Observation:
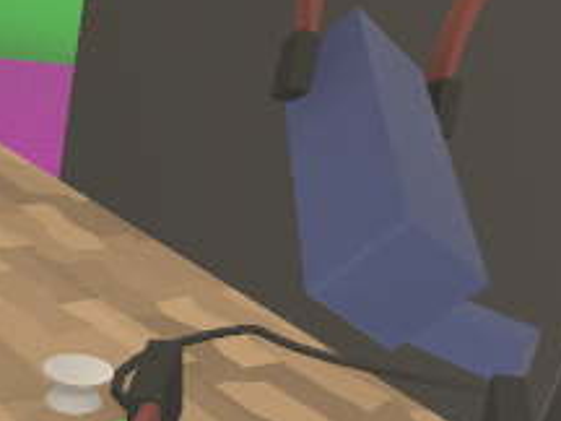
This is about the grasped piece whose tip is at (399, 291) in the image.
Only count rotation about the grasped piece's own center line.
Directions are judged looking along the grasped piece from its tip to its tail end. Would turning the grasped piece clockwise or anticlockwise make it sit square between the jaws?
Anticlockwise
